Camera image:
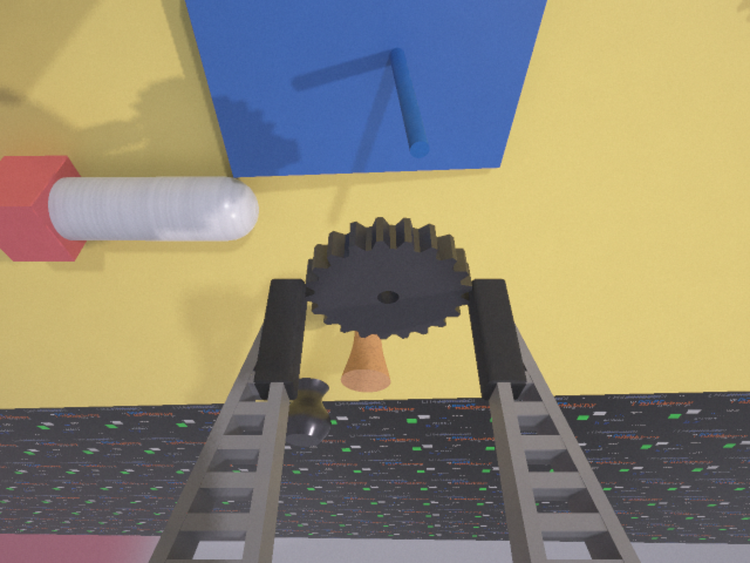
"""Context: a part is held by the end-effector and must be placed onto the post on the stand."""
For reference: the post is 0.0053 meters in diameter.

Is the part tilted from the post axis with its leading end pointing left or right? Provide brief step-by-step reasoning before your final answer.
Leading end at (387, 274)
10 mm back along its center line: (388, 306)
If it were straight, that would be at (391, 305)
The difference has a component of 3.4 px left
At about 4.02 px/mm, that's 3.4 / 4.02 = 0.8 mm
Its rear end leans asin(0.8 / 10) = 5° that way, so its leading end points right
=> Right
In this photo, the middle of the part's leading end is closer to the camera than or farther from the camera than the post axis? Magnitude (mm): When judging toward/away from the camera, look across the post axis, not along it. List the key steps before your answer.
Leading end at (387, 274), post at (419, 149)
Gap along the axis ≈ 26.4 mm
Pushed straight on, it lands at (378, 206)
Its miss has a component of 47.3 px farther from the camera
Scale that way ≈ 2.8 px/mm
Offset = 47.3 / 2.8 = 16.9 mm
=> Farther, 16.9 mm
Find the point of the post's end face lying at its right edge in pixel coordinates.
(429, 147)
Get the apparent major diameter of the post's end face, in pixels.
20 px
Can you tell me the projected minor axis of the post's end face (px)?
16 px
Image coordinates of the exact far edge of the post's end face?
(420, 157)
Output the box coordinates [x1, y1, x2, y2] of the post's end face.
[409, 141, 429, 158]
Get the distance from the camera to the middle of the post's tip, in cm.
12.8 cm
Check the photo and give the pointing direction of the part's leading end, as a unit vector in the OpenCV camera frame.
[0.00, -0.79, 0.61]
